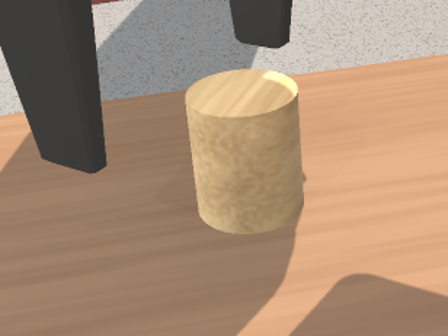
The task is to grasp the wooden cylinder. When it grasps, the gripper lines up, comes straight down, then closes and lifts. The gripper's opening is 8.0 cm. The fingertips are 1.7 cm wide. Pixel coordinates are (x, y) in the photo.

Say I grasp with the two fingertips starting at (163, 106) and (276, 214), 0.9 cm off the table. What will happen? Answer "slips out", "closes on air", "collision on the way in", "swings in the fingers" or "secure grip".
secure grip
